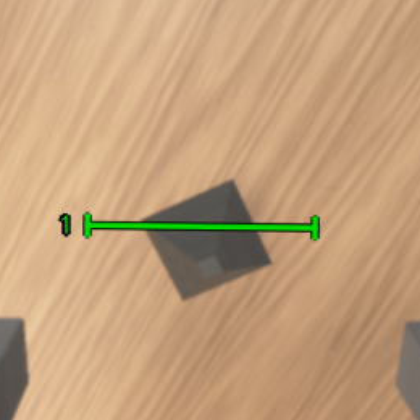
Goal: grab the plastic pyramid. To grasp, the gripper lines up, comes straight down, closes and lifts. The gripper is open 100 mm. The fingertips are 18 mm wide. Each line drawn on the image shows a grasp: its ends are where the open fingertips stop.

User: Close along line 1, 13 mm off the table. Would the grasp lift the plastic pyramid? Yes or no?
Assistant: No
